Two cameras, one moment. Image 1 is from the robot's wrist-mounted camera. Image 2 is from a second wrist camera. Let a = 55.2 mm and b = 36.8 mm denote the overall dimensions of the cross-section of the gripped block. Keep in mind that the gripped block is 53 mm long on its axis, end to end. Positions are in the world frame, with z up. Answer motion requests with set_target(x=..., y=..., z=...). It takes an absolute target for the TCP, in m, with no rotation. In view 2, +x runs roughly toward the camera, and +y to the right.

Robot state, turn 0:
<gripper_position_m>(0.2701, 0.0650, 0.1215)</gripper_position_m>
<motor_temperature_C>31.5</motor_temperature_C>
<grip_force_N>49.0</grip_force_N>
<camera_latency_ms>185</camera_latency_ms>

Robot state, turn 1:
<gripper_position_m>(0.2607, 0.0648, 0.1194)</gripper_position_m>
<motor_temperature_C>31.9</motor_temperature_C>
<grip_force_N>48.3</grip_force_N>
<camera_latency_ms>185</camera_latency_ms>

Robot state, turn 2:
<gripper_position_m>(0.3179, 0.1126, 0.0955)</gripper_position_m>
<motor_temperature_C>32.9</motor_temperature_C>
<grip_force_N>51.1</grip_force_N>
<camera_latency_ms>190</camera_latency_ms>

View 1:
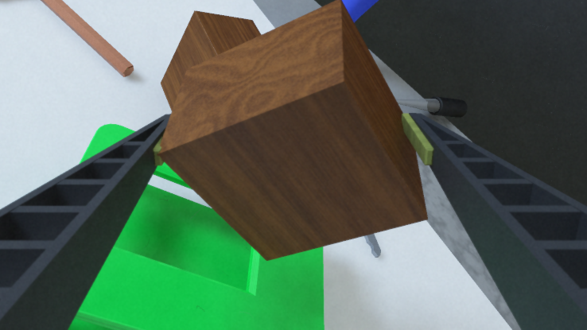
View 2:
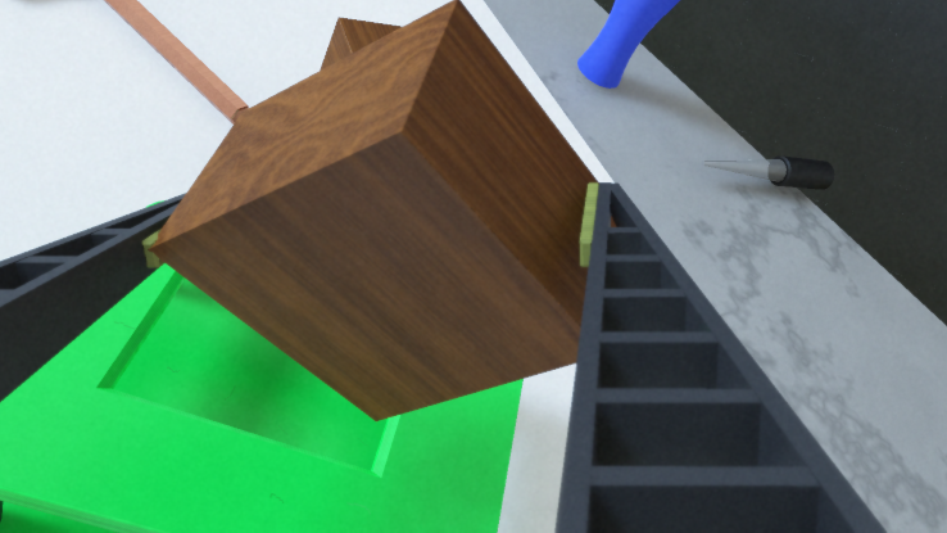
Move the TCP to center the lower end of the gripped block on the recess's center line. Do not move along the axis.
set_target(x=0.3103, y=0.1143, z=0.0955)
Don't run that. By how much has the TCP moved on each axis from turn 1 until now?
(0.0572, 0.0478, -0.0239)
